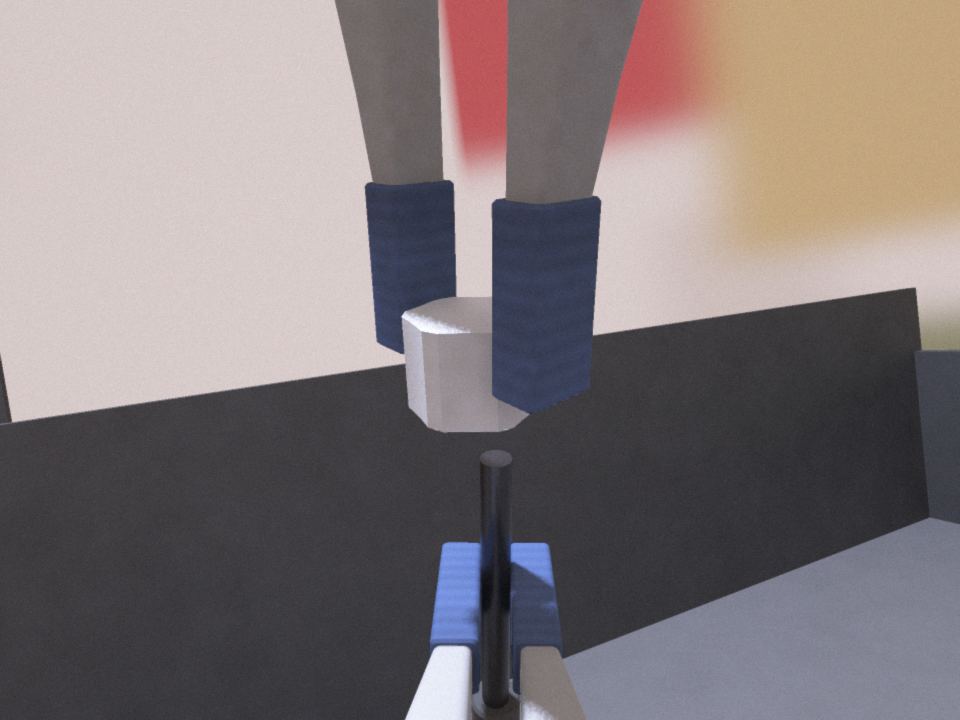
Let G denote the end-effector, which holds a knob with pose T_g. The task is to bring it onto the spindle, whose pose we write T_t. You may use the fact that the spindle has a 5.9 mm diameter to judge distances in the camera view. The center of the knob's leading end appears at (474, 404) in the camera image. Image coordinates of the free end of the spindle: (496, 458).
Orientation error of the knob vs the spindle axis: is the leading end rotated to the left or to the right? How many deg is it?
1 degree right
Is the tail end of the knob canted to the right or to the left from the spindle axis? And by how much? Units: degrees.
1 degree left
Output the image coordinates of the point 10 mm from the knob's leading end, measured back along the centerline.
(472, 345)
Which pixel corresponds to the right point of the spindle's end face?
(512, 458)
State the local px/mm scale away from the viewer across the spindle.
2.9
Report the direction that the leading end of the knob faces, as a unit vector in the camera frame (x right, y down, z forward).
[0.03, 0.94, 0.35]
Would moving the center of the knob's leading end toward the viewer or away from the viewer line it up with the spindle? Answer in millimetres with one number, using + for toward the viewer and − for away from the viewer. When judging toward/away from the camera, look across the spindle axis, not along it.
-8.5
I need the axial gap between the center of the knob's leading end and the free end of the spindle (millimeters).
15.1
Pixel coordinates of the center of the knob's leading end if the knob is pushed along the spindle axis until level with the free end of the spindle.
(475, 485)
